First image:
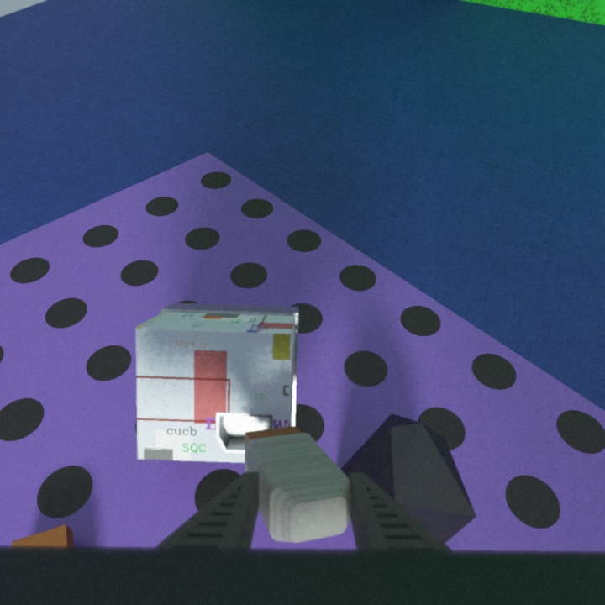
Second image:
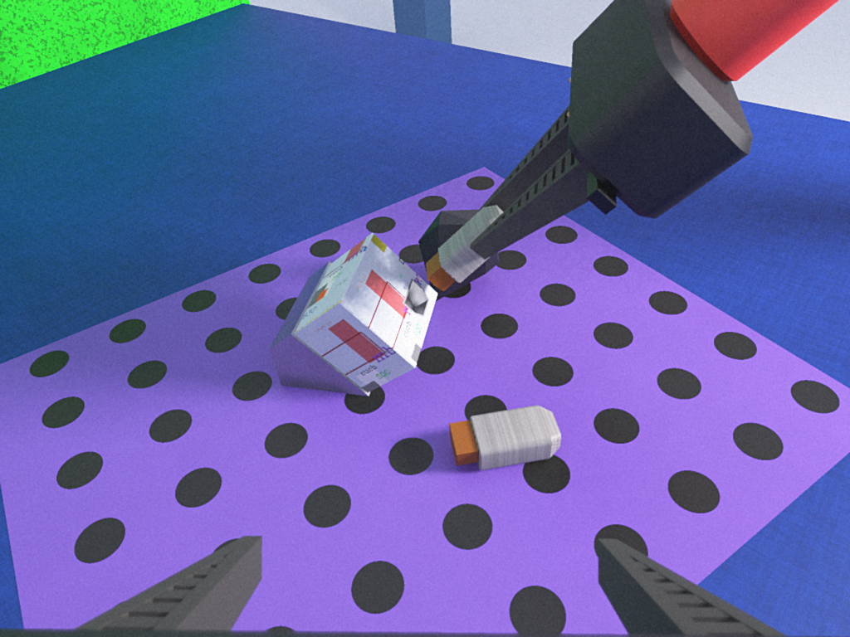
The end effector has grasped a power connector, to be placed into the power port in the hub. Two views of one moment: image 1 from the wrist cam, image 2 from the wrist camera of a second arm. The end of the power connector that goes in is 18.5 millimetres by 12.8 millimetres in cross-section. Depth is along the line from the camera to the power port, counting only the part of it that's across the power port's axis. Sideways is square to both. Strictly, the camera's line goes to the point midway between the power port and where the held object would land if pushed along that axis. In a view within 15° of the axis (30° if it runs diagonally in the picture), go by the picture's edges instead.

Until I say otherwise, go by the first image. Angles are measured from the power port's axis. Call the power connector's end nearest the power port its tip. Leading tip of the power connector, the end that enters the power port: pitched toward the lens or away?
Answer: Away

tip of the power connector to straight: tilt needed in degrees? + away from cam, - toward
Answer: -6°

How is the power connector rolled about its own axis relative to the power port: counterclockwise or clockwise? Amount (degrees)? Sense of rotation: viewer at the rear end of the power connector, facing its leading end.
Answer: counterclockwise, 1°

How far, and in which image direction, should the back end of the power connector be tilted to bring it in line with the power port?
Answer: 18° to the left

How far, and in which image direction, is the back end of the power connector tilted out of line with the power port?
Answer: 18° to the right
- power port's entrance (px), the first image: [244, 433]
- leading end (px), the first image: [270, 445]
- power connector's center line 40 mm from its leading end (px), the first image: [306, 500]
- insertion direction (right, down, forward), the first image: [0.01, -0.13, 0.99]
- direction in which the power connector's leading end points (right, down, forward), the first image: [-0.31, -0.11, 0.94]
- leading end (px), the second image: [434, 278]
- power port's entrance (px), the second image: [417, 299]
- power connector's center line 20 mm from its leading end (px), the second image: [461, 254]
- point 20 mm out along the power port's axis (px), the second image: [443, 283]
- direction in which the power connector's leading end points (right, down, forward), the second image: [-0.71, 0.61, 0.34]
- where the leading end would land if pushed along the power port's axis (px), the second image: [421, 286]
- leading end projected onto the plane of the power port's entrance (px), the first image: [272, 434]

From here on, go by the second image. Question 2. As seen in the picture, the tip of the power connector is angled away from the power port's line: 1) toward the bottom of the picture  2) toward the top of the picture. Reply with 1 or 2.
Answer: 1

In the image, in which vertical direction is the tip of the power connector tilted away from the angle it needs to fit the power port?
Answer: Down
